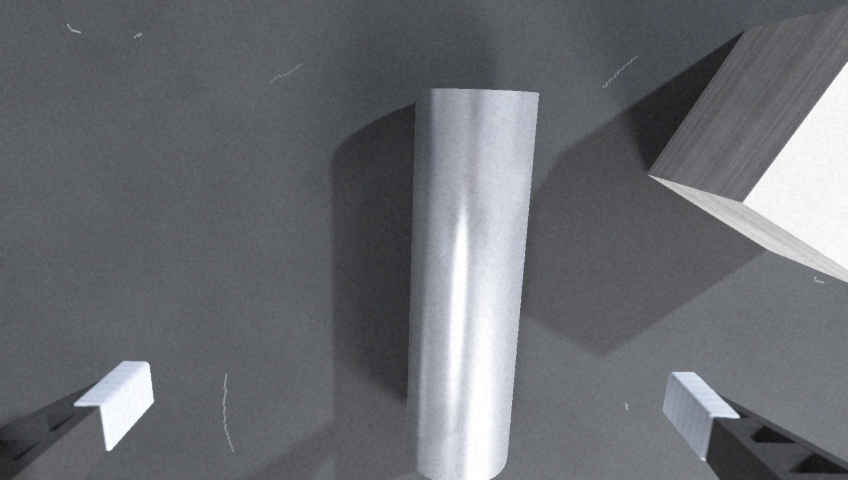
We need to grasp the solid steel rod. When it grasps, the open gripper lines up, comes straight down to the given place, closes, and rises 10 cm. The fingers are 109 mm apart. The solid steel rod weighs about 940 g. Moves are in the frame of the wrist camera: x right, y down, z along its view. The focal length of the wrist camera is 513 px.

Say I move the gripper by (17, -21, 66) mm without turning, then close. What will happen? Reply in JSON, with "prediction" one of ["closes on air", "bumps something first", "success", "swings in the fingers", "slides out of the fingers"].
{"prediction": "success"}
